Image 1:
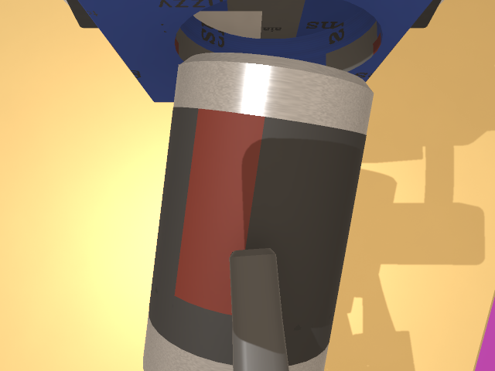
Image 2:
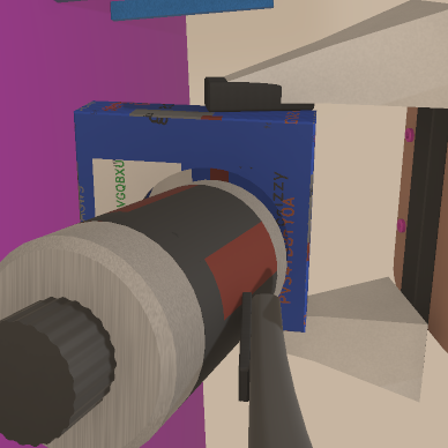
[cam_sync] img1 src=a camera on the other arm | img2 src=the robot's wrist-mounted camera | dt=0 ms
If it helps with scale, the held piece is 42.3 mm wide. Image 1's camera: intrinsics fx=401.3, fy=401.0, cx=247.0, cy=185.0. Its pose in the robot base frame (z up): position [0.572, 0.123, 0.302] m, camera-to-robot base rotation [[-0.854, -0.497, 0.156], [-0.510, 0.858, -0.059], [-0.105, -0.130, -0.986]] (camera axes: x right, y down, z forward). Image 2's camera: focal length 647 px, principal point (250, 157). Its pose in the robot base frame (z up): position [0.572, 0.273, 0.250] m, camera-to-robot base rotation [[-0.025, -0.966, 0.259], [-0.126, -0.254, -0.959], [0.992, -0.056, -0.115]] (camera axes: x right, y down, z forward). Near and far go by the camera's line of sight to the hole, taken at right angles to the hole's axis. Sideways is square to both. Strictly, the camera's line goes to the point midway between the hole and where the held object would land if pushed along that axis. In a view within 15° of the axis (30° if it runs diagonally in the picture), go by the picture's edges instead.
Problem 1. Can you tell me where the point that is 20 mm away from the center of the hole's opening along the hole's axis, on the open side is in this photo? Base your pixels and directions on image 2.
(195, 274)

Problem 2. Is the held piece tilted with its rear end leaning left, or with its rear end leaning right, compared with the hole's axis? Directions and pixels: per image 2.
left

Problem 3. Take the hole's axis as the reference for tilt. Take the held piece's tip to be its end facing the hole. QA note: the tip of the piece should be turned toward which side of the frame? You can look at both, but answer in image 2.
Left

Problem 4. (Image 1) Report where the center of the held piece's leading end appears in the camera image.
(276, 74)

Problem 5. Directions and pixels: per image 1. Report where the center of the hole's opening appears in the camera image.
(276, 50)

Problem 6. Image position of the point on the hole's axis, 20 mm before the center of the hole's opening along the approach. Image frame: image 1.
(277, 136)

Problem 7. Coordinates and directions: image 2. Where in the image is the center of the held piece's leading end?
(216, 253)

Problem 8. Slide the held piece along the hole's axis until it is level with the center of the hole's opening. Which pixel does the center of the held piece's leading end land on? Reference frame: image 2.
(220, 243)

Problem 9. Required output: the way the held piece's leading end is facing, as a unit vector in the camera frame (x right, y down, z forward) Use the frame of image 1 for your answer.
[0.14, -0.98, -0.12]

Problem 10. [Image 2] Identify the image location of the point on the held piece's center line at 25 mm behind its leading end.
(176, 279)

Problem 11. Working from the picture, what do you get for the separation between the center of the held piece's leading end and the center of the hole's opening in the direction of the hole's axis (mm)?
7.0 mm

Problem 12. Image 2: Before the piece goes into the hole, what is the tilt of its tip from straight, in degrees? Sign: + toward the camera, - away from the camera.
-3°

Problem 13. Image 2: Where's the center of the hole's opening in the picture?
(209, 243)

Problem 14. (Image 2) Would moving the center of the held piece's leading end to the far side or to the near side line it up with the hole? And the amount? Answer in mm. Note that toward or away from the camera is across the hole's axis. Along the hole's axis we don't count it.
far side, 1.6 mm

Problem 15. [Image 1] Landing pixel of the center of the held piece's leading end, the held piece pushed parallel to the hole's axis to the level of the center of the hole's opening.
(276, 44)
